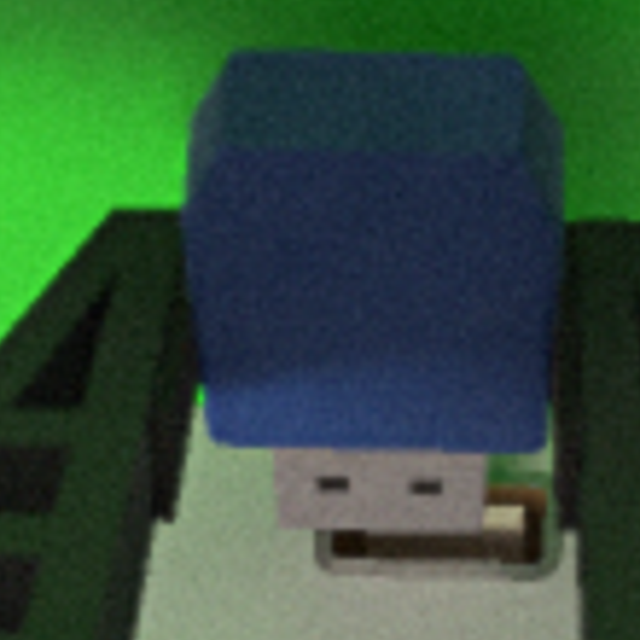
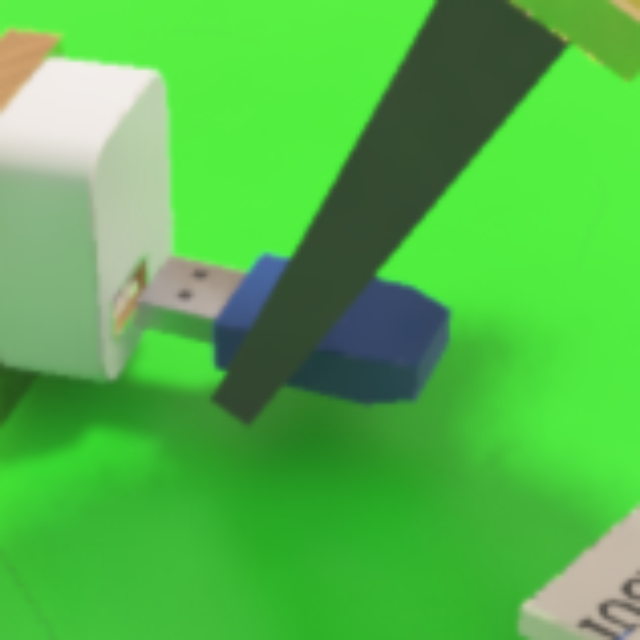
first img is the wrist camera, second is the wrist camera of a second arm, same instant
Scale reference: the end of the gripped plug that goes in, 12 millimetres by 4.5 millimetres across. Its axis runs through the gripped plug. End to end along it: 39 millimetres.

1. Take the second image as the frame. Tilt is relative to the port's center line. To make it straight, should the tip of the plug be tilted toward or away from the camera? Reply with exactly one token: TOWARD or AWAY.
TOWARD
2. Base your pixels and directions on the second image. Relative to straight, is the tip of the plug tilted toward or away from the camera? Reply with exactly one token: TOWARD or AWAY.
AWAY
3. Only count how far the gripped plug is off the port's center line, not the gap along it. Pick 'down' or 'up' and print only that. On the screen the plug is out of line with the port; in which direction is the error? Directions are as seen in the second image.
up
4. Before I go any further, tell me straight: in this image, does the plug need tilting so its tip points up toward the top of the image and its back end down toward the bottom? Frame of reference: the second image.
No
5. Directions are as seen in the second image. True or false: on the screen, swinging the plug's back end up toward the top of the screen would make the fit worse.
False
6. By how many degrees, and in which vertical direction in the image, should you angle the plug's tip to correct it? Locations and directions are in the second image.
4° down
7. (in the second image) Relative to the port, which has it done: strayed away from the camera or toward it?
away
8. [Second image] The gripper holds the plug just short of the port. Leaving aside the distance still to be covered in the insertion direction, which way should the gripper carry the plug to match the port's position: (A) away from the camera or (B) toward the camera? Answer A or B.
B
